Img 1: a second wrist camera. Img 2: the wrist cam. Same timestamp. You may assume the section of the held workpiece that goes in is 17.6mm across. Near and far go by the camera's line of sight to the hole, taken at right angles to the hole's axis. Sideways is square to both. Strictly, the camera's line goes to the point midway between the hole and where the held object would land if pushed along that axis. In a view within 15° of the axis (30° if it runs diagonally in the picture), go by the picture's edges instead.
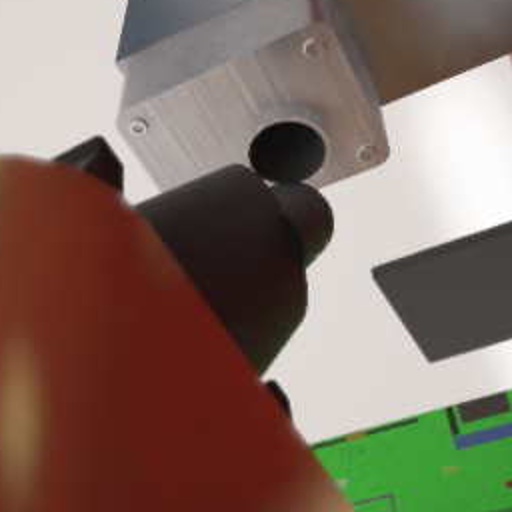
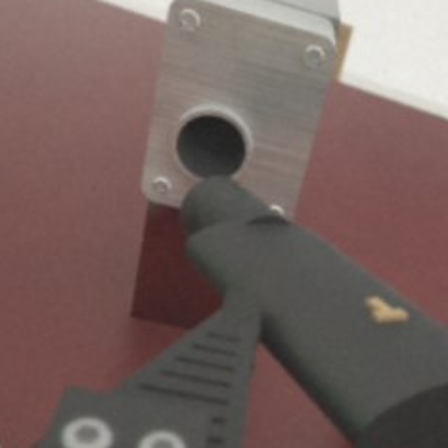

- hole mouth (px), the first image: (287, 153)
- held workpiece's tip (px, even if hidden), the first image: (293, 220)
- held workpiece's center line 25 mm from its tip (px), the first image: (257, 251)
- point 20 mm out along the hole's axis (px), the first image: (290, 204)
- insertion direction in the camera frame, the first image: [0.08, -0.65, 0.76]
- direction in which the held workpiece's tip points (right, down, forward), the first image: [0.42, -0.24, 0.88]
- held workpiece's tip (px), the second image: (213, 210)
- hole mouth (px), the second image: (211, 148)
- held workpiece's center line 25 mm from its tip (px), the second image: (263, 254)
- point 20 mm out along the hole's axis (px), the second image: (201, 175)
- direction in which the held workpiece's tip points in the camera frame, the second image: [-0.56, -0.46, 0.69]
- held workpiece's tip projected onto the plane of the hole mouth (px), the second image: (228, 161)
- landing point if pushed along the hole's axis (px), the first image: (287, 134)

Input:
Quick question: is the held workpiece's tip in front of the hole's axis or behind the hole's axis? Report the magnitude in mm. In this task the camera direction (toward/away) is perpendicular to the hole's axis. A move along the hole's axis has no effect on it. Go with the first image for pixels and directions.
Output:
5.5 mm in front

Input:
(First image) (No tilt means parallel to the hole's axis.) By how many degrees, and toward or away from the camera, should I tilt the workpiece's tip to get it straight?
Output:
27 degrees, toward the camera.

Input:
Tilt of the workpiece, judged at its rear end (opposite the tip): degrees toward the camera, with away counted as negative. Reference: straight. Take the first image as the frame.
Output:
27°

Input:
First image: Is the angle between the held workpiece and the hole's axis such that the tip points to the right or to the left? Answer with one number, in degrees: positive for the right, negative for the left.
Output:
16

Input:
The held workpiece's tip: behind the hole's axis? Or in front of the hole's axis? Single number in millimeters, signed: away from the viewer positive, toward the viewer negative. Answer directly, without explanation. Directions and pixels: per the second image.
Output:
1.8

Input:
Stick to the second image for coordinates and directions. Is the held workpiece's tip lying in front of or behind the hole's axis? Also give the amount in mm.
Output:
1.8 mm behind
